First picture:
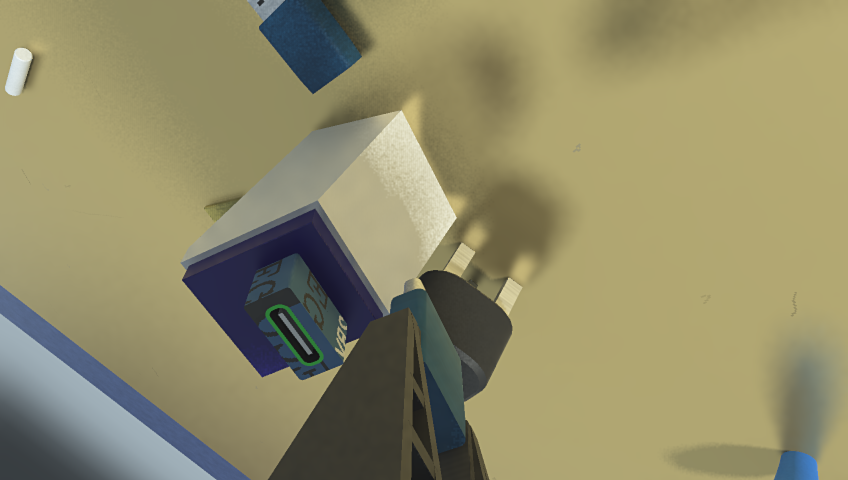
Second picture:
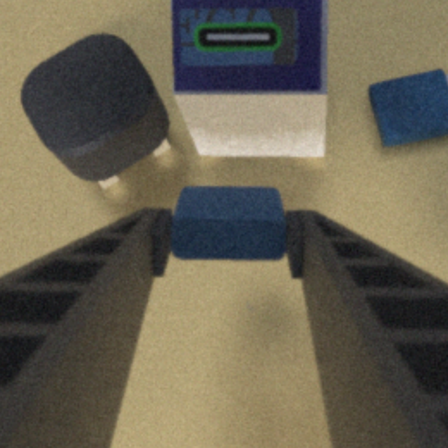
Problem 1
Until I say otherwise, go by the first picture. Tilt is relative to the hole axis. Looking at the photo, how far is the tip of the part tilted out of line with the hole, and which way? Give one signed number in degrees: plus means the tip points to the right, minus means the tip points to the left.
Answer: 3°
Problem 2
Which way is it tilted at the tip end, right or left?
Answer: right
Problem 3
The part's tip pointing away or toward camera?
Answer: away
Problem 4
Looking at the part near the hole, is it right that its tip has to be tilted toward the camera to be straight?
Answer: Yes
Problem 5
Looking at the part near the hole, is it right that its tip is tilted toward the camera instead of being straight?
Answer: No
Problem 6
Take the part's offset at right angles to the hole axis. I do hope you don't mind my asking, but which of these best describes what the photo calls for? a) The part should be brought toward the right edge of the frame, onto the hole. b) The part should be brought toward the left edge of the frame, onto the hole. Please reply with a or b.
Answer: b
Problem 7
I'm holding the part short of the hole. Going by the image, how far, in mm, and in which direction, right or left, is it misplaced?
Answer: 32.7 mm, right
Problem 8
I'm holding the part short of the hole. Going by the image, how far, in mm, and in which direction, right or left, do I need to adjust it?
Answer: 32.7 mm, left
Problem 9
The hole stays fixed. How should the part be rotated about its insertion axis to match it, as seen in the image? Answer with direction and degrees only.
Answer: counterclockwise 2 degrees
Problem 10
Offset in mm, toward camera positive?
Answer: 19.3 mm
